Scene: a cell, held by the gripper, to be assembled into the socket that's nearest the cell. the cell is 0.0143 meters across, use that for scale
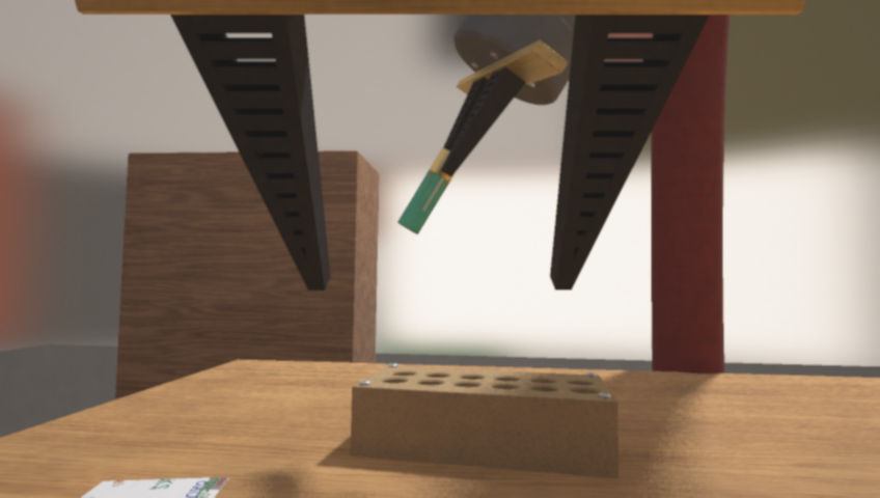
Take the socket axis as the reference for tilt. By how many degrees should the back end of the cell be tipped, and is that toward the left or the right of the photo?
30°, toward the left.

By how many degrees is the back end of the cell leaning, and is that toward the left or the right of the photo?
30°, toward the right.

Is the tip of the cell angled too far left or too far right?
Too far left

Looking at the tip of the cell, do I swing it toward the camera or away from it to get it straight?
Toward

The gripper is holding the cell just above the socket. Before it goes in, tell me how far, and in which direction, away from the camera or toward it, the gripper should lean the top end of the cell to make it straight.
9 degrees, away from the camera

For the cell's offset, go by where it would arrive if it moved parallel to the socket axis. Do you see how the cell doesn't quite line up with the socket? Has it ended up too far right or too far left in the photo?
It's ended up too far right.
